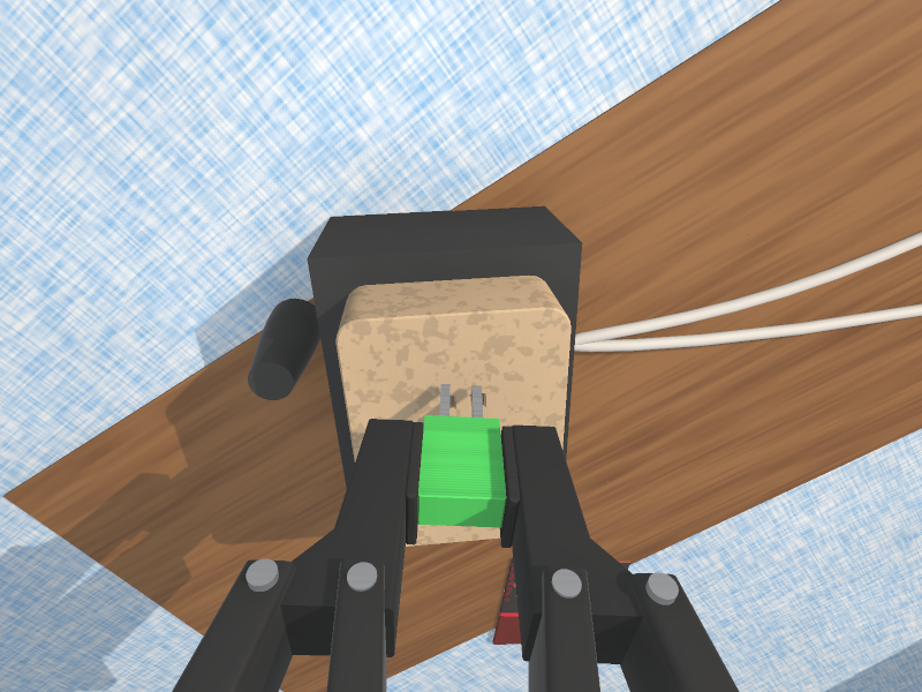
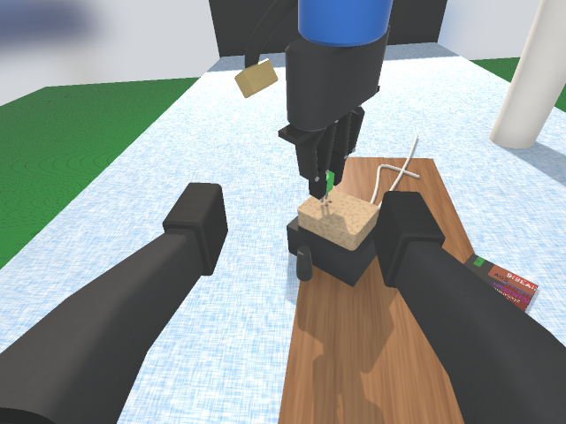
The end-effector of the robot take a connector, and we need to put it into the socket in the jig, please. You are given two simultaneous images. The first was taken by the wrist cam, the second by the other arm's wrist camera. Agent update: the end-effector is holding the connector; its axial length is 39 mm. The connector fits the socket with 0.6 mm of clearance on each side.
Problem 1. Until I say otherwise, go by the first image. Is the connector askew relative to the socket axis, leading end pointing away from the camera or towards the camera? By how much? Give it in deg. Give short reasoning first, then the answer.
Leading end at (461, 388)
30 mm back along its center line: (461, 478)
If it were straight, that would be at (473, 464)
The difference has a component of 12.2 px away from the camera
At about 3.73 px/mm, that's 12.2 / 3.73 = 3.3 mm
Its tail end leans asin(3.3 / 30) = 6° that way, so its leading end points towards the camera
=> 6° towards
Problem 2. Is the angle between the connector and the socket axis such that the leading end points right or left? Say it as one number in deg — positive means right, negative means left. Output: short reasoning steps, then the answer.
Leading end at (461, 388)
30 mm back along its center line: (461, 478)
If it were straight, that would be at (473, 464)
The difference has a component of 14.3 px left
At about 4.8 px/mm, that's 14.3 / 4.8 = 3.0 mm
Its tail end leans asin(3.0 / 30) = 6° that way, so its leading end points right
=> 6
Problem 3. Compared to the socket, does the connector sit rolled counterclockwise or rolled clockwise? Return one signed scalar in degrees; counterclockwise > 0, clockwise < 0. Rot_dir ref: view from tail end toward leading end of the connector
-5
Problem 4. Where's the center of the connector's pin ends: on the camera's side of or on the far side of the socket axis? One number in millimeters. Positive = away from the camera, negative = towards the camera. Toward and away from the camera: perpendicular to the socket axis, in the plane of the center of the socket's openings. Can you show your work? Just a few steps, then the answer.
The first image: leading end at (461, 388), socket at (462, 402)
The second image: leading end at (324, 200), socket at (328, 203)
Let g be the gap along the axis, d the offset away from the first image's camera, and s the offset to the right in the first image
s ≈ 0.1 mm
In the first image it looks -3.6 mm out along the axis: 0.55 g + 0.83 d = -3.6
In the second image it looks 3.6 mm out along the axis: 0.78 g - 0.26 d + 0.56 s = 3.6
Solving: g = 2.5 mm, d = -6.0 mm
=> -6.0
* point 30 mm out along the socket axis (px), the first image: (474, 478)
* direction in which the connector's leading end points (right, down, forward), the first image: [0.00, -0.56, 0.83]
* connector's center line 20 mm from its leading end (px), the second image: (325, 188)
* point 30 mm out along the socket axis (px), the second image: (329, 182)
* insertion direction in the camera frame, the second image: [0.07, 0.76, 0.64]
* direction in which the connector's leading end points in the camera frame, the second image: [0.04, 0.67, 0.74]
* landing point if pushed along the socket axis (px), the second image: (324, 202)
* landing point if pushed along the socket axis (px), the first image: (460, 383)
